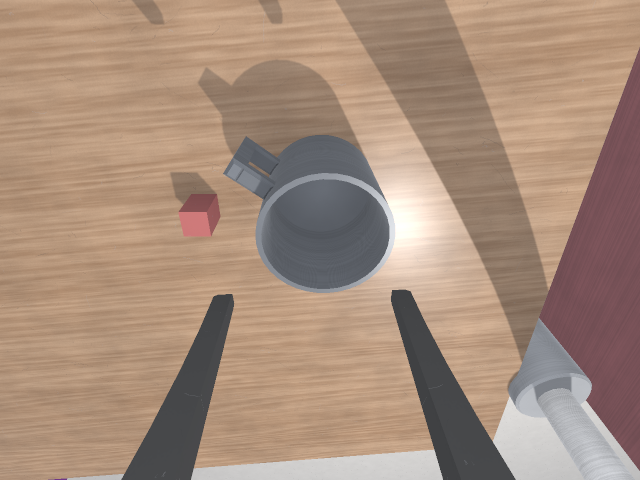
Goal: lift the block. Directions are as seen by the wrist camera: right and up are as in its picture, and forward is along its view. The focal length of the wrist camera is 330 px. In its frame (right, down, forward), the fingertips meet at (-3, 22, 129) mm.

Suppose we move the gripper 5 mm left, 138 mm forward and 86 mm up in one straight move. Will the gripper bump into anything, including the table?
Yes.
